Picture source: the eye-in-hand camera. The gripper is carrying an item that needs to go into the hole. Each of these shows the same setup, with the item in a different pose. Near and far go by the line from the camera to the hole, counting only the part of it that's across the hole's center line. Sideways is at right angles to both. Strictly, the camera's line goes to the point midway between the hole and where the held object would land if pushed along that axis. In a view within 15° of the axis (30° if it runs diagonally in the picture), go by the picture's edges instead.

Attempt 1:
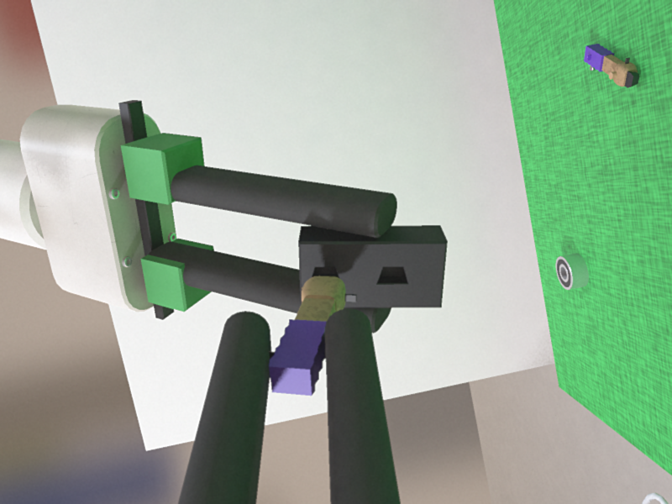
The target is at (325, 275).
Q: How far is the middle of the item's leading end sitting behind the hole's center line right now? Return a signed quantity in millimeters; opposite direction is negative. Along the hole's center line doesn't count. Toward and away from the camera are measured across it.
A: -0.1
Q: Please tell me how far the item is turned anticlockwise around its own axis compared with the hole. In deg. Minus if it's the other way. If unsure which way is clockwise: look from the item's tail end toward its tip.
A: 2
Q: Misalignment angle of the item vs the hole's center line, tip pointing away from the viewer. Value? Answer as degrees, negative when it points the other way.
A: 0
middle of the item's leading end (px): (330, 279)
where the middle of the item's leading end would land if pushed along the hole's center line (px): (330, 275)

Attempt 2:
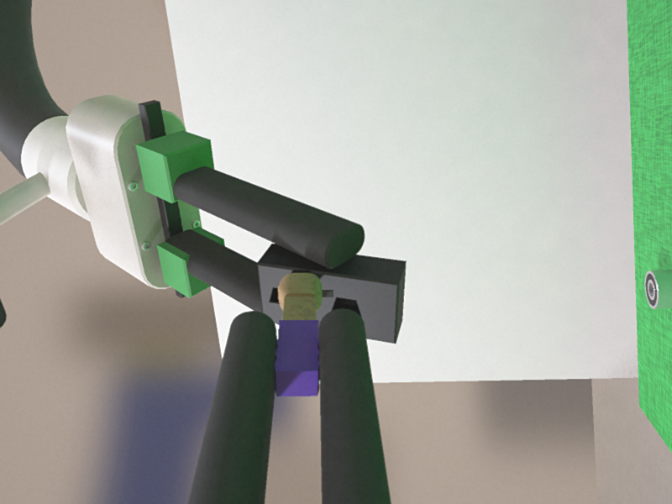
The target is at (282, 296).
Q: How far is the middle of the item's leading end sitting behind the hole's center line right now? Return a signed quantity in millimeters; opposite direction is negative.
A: -14.8
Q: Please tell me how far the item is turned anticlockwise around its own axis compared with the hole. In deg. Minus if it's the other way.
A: -2
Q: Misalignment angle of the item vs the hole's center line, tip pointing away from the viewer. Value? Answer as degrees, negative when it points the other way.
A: 12
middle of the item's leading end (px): (301, 275)
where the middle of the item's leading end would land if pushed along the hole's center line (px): (302, 273)

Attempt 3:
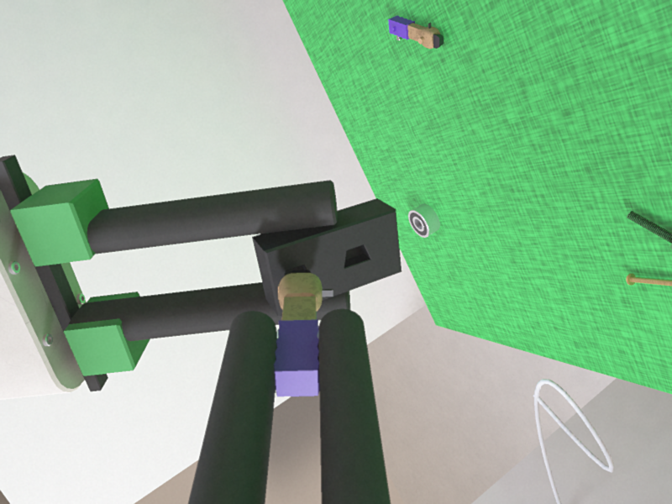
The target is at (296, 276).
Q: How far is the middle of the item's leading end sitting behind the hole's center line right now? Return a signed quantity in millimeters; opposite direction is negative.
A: 0.0
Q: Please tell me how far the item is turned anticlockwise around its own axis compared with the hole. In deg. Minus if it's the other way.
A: -8
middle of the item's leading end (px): (301, 275)
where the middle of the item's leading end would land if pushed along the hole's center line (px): (299, 273)
